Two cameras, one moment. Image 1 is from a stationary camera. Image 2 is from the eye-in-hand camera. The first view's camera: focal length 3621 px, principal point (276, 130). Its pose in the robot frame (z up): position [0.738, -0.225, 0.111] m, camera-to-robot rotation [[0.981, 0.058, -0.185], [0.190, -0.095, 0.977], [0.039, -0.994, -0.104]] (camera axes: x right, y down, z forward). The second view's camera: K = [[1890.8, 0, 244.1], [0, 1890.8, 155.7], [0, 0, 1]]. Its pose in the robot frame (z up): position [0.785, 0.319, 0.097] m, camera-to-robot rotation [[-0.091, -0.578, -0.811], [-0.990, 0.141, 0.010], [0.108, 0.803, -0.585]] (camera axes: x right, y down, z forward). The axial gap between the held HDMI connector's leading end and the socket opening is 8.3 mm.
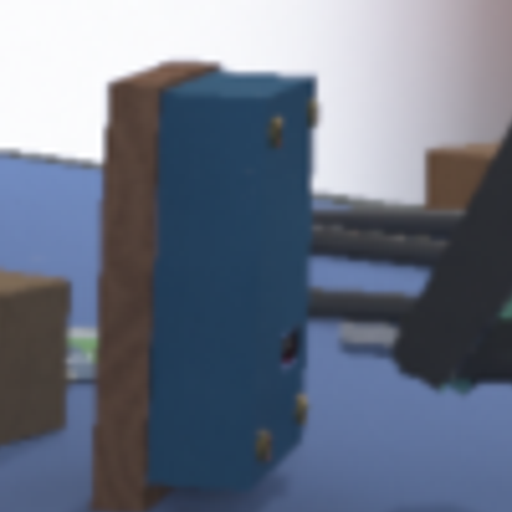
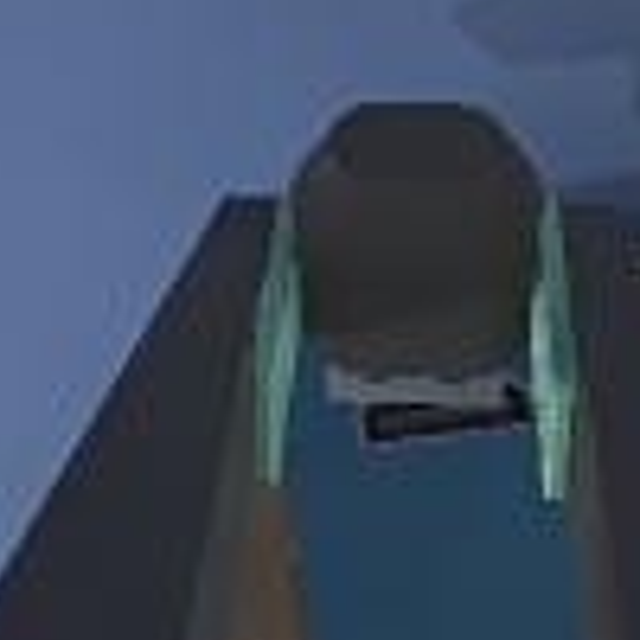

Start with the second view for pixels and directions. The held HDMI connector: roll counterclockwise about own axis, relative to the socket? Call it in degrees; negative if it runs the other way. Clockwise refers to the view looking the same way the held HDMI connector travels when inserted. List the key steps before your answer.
Across its tip, its midline runs from (329, 377) to (501, 383)
Matched to the socket, that would run from (329, 391) to (499, 369)
So it's rolled about 11° clockwise
Final answer: -11

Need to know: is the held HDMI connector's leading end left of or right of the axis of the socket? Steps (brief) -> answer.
Tip at (414, 380), socket at (444, 408)
Gap along the axis ≈ 8.3 mm
Pushed straight in, it lands at (416, 427)
Its miss has a component of 28.8 px left
Scale that way ≈ 11.77 px/mm
Offset = 28.8 / 11.77 = 2.4 mm
Final answer: left

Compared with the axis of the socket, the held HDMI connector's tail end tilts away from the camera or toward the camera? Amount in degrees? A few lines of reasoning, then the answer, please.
If it were straight, the held HDMI connector would be seen about 29° from end-on
It's seen about 29° from end-on
Its tail end leans 29 - 29 = 0°
Final answer: 0 degrees

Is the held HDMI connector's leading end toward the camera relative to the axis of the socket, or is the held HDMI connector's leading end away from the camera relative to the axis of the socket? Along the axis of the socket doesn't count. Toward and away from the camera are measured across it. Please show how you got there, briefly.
The second view: tip at (414, 380), socket at (444, 408)
The first view: tip at (347, 339), socket at (290, 347)
Let g be the gap along the axis, d the offset away from the second view's camera, and s the offset to the right in the second view
s ≈ -2.5 mm
In the second view it looks 2.2 mm out along the axis: 0.47 g + 0.88 d + 0.01 s = 2.2
In the first view it looks 8.5 mm out along the axis: 0.98 g - 0.18 s = 8.5
Solving: g = 8.2 mm, d = -1.9 mm
Final answer: toward

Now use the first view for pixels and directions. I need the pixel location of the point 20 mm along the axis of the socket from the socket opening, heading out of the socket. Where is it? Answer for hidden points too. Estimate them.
(420, 356)

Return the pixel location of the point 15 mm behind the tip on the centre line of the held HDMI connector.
(445, 346)

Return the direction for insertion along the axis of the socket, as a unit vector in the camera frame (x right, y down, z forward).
[-0.98, -0.06, 0.19]

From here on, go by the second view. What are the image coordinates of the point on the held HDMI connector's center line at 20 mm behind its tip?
(415, 248)

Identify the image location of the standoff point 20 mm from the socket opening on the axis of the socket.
(443, 286)

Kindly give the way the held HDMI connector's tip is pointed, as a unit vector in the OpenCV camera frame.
[0.07, 0.58, 0.81]

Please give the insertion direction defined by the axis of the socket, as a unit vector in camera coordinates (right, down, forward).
[0.09, 0.58, 0.81]

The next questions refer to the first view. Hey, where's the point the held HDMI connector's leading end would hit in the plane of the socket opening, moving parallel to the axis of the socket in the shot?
(293, 335)
